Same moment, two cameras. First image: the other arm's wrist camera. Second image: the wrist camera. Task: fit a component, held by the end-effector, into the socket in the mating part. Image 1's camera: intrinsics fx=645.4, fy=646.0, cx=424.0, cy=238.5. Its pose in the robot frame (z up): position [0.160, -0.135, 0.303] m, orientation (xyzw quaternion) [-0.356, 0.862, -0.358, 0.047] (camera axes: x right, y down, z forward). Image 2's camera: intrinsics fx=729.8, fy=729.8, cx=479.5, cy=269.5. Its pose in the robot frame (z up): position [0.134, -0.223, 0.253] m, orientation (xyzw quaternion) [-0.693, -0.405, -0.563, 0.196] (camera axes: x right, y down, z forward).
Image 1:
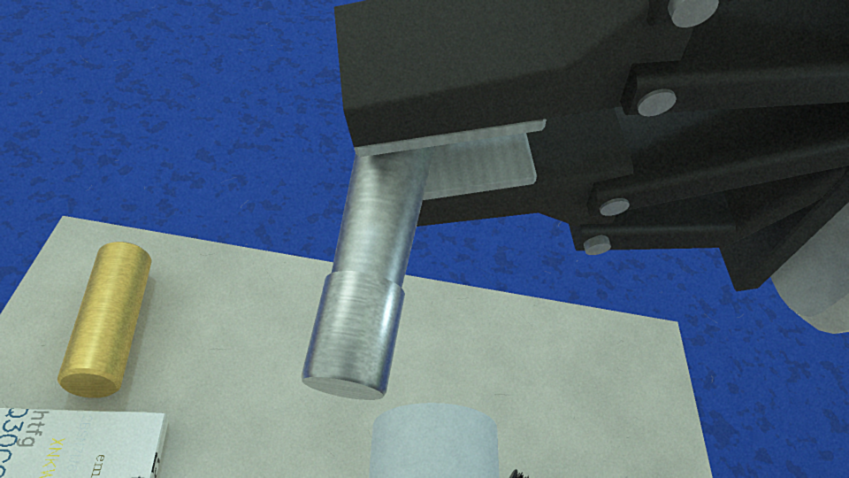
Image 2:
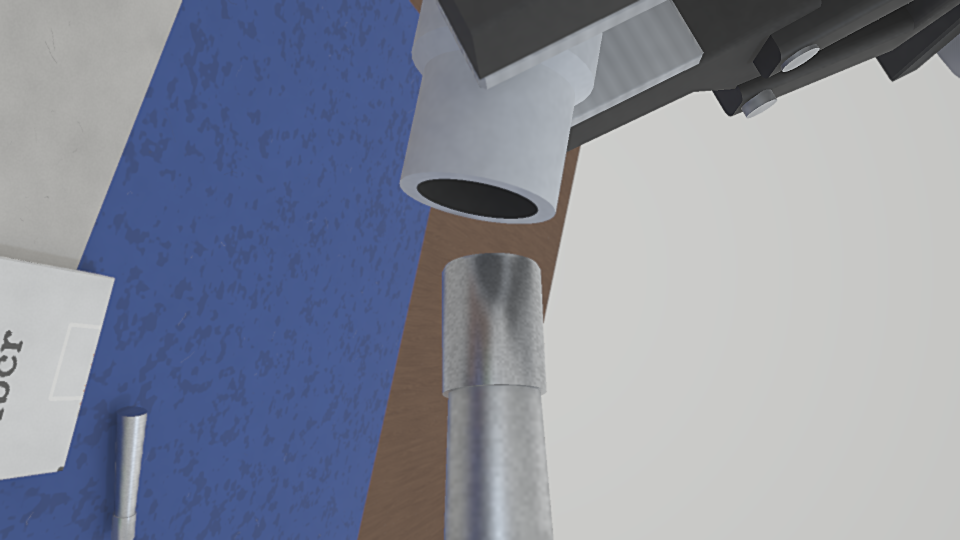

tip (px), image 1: (342, 389)
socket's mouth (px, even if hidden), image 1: (434, 429)
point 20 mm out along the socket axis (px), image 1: (437, 289)
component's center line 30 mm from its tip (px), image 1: (388, 179)
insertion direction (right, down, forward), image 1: [-0.03, 0.78, -0.62]
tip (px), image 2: (491, 269)
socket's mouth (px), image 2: (477, 200)
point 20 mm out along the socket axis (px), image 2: (435, 414)
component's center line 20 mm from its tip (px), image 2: (496, 460)
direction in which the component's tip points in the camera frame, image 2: [-0.02, -0.95, 0.32]
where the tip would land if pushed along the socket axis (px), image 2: (498, 231)
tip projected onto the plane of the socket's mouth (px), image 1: (339, 422)

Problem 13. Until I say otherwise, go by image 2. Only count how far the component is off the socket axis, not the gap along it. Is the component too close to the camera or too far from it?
Too far

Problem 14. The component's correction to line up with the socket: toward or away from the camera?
Toward

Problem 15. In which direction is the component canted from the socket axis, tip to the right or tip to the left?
left

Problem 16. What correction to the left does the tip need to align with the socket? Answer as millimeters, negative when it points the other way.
3

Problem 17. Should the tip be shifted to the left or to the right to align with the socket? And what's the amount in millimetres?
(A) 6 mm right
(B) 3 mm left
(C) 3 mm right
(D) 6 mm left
B

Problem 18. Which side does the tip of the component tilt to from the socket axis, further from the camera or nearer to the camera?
further

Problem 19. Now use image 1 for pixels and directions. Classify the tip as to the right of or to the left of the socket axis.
left

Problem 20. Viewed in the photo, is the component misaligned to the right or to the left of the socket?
Left

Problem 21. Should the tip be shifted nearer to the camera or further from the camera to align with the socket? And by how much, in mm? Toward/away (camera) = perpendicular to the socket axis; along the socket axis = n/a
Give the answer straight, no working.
further, 1 mm
